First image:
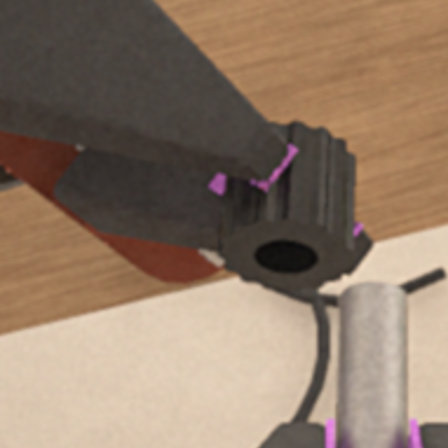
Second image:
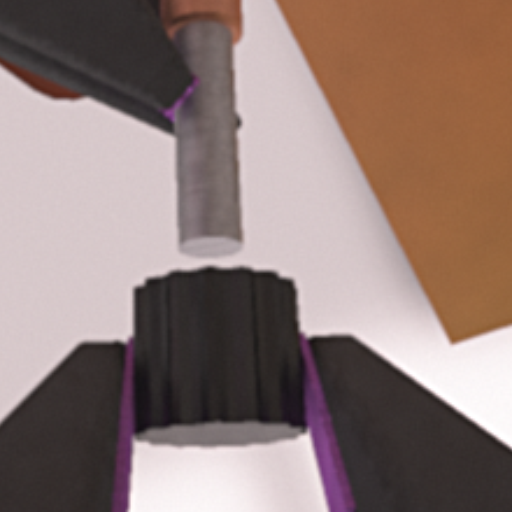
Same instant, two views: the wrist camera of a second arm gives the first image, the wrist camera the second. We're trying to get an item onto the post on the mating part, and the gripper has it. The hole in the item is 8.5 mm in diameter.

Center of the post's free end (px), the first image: (373, 298)
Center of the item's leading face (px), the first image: (286, 257)
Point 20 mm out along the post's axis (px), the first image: (375, 166)
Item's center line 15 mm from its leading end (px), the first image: (291, 165)
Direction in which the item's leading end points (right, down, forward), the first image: [-0.03, 0.87, -0.49]
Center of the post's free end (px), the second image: (210, 248)
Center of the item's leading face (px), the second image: (214, 290)
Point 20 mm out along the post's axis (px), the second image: (216, 410)
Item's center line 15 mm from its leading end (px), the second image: (220, 430)
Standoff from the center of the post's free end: 0.0092 m
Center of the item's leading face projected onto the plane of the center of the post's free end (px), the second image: (211, 211)
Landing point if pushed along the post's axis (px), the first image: (282, 319)
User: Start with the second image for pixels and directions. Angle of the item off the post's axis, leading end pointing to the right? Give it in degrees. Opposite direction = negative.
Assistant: 0.0
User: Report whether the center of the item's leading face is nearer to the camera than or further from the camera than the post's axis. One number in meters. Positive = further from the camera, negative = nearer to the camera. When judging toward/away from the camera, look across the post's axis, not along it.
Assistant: -0.0126
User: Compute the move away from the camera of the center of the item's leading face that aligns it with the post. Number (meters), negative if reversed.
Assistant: 0.0126
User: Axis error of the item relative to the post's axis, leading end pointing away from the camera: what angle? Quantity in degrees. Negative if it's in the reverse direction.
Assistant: 0.2
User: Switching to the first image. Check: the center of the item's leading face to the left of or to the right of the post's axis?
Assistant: Left
